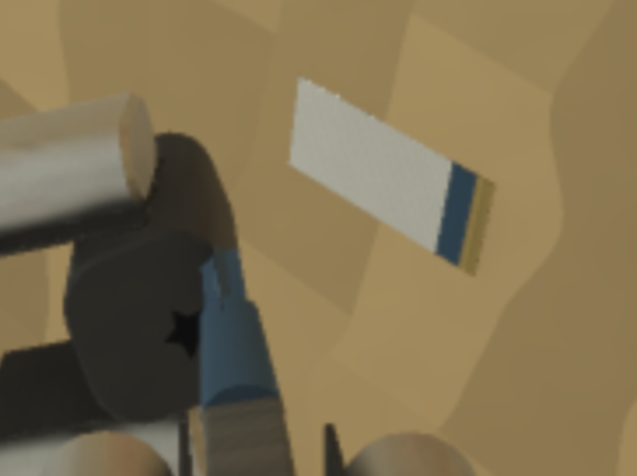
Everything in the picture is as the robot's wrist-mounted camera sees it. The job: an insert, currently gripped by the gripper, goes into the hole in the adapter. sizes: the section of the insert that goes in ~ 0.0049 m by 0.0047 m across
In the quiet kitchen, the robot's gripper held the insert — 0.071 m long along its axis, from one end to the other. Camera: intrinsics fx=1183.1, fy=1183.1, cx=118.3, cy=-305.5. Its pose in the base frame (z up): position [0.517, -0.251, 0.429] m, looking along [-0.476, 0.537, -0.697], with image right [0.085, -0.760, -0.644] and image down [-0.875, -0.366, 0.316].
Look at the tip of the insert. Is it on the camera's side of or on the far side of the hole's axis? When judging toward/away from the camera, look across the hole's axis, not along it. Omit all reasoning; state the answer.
Camera's side
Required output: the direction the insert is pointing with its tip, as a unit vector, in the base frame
[-0.51, 0.50, -0.70]
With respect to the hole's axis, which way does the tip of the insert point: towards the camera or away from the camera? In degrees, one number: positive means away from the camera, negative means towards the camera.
0
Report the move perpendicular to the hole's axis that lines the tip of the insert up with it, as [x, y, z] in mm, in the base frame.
[-7.3, 0.0, 5.3]
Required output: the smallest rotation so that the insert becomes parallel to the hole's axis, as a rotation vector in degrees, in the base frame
[0, 0, 0]
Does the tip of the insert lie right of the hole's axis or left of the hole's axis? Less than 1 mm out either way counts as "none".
Right
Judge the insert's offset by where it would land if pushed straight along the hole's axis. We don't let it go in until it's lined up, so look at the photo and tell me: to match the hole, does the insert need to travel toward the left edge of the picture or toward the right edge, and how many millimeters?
Toward the left edge, 4.6 mm
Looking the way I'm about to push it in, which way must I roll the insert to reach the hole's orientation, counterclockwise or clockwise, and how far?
Counterclockwise, 13°.
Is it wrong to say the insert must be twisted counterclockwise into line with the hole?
No
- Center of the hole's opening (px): [189, 331]
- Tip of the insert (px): [223, 262]
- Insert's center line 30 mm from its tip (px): [241, 405]
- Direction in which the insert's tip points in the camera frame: [0.03, 0.04, 1.00]
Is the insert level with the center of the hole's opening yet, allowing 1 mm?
Yes
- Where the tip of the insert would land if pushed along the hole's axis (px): [223, 262]
